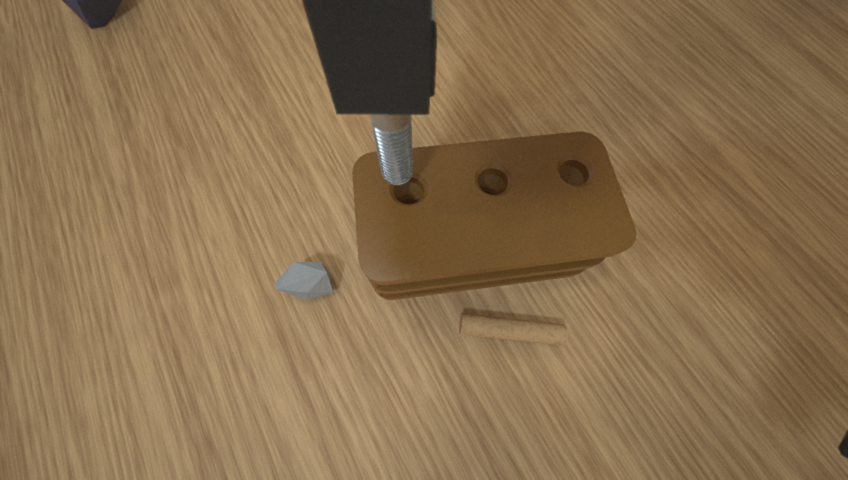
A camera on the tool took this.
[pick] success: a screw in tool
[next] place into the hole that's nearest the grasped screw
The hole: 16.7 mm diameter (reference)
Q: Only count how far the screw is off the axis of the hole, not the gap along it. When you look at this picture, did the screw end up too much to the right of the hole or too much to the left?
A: left

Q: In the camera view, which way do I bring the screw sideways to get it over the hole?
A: To the right

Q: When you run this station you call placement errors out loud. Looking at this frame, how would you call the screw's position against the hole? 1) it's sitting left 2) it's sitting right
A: 1

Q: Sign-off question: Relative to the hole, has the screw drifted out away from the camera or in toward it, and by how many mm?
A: Out away from the camera, 4 mm

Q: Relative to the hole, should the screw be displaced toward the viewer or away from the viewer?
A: Toward the viewer
